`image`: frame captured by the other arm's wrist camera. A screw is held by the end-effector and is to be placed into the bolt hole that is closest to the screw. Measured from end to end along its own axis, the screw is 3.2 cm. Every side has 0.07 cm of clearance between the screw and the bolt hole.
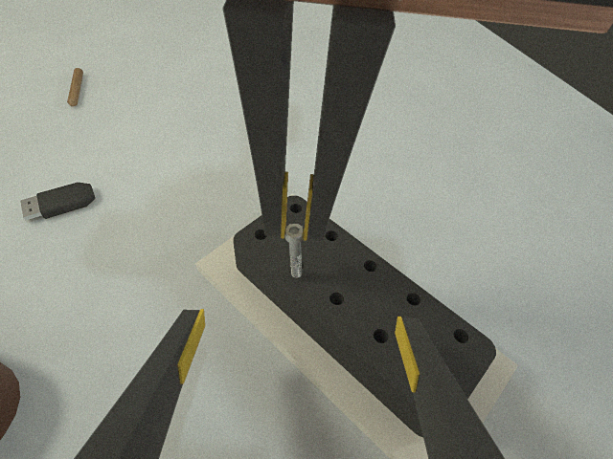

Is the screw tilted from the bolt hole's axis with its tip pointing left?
no
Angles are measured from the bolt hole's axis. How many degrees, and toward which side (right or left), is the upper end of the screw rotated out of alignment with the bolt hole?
5° to the left
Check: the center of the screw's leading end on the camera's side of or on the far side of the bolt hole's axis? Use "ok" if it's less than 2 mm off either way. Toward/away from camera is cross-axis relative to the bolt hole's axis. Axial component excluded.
camera's side
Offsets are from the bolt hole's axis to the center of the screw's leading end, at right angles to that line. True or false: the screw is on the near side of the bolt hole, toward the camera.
True
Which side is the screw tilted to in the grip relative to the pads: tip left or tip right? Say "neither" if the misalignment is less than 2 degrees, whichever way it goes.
right
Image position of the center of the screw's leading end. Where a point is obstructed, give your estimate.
(296, 273)
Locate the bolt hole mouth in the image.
(296, 265)
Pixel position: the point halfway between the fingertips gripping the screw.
(294, 231)
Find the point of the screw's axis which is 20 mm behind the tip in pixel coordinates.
(295, 248)
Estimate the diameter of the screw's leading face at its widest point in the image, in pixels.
11
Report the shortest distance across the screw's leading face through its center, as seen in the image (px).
9
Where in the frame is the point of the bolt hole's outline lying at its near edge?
(296, 270)
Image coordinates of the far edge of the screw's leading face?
(297, 269)
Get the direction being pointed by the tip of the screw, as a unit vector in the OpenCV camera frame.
[0.01, 0.61, 0.79]
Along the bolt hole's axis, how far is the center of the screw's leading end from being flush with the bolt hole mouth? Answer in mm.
2.1 mm
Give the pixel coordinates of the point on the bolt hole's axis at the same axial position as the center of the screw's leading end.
(297, 262)
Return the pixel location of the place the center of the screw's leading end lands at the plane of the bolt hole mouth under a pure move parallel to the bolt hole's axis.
(296, 275)
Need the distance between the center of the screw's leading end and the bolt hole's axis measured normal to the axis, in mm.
6.0
